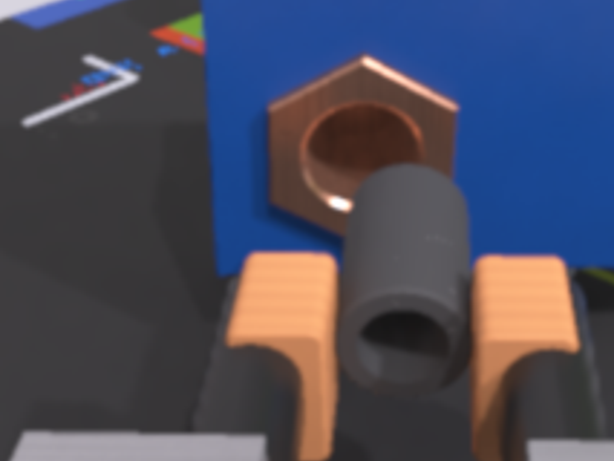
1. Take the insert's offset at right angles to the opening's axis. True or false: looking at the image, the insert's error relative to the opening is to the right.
True

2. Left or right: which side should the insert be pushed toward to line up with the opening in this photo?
left

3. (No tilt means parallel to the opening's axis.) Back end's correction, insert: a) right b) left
a

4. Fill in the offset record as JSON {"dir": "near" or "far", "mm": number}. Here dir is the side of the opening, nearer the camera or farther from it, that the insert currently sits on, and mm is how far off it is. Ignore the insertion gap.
{"dir": "far", "mm": 3.2}

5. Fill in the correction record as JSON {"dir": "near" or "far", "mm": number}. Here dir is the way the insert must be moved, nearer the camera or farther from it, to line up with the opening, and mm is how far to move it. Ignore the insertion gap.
{"dir": "near", "mm": 3.2}
